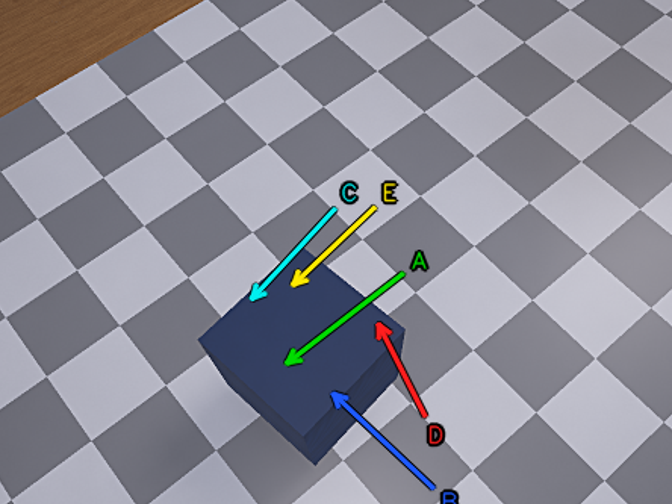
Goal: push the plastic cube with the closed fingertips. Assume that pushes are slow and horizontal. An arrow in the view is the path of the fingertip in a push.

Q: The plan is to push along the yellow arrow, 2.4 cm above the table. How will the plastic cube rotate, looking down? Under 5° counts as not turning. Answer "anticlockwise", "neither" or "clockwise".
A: anticlockwise
